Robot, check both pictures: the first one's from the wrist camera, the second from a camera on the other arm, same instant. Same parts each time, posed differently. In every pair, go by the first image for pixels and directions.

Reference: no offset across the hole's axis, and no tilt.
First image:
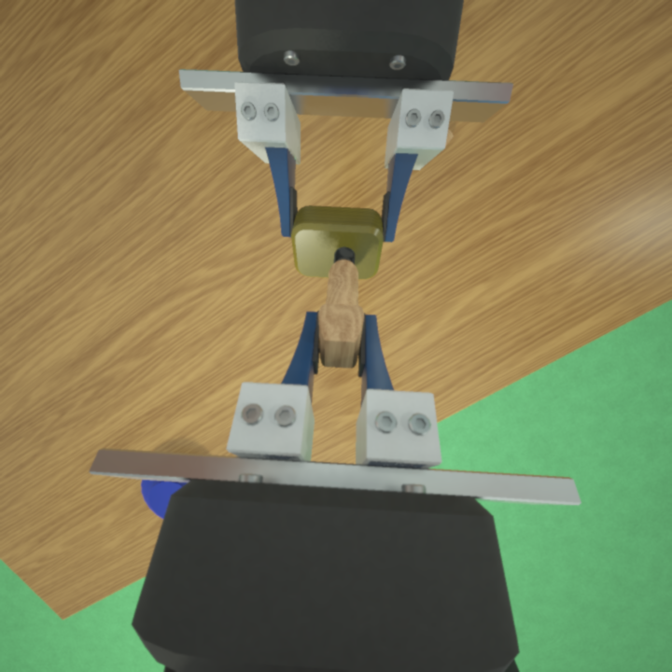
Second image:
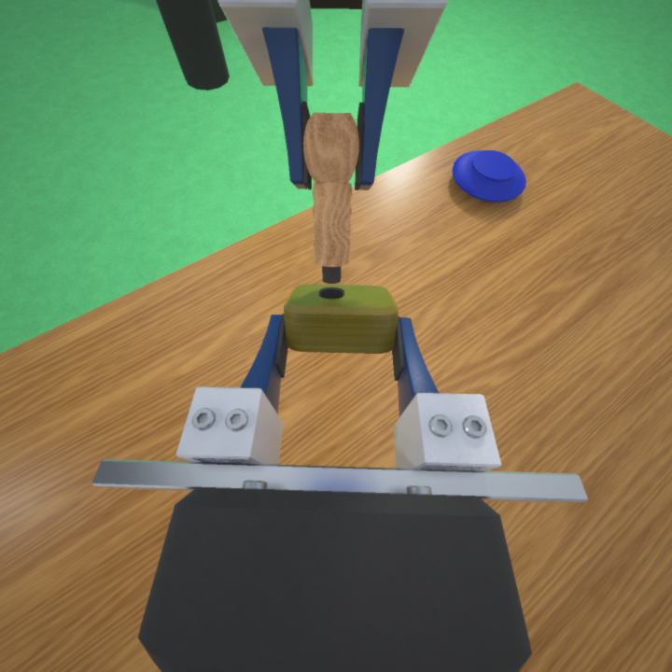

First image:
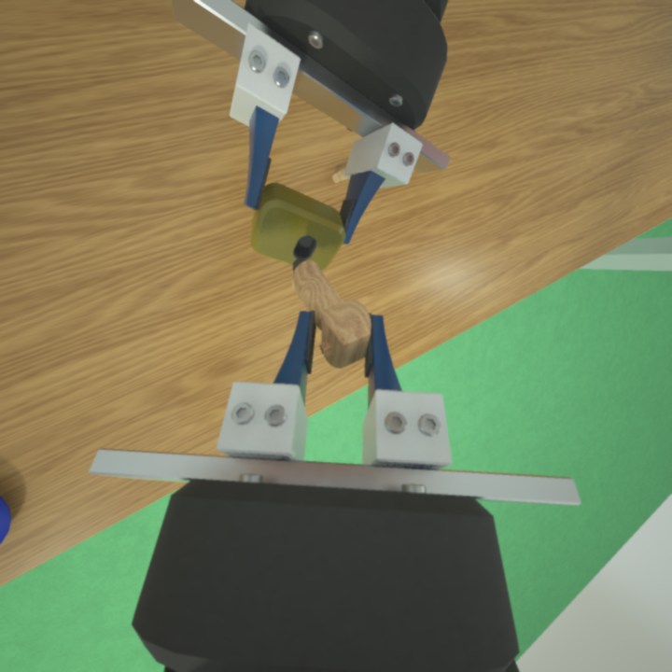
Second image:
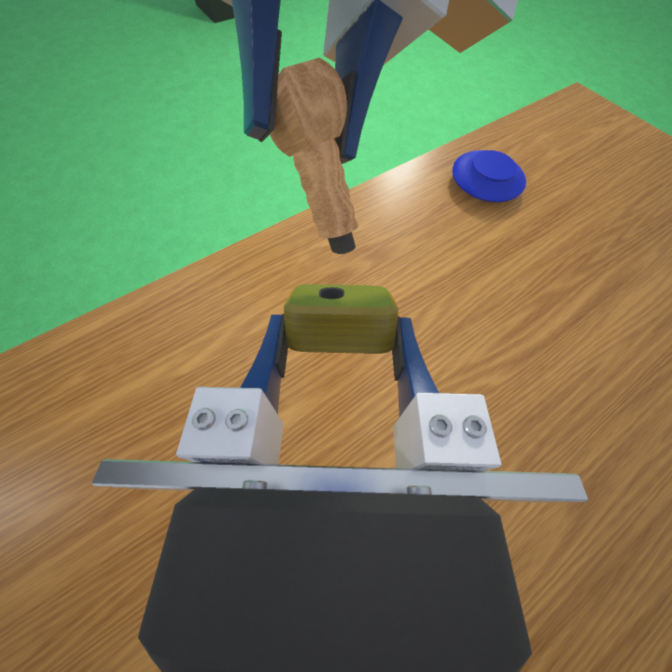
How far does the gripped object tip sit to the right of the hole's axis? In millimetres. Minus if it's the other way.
-3
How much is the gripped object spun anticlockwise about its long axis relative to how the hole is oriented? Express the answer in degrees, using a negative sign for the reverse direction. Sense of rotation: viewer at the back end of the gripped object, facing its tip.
28
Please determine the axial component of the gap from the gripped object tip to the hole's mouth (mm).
15 mm
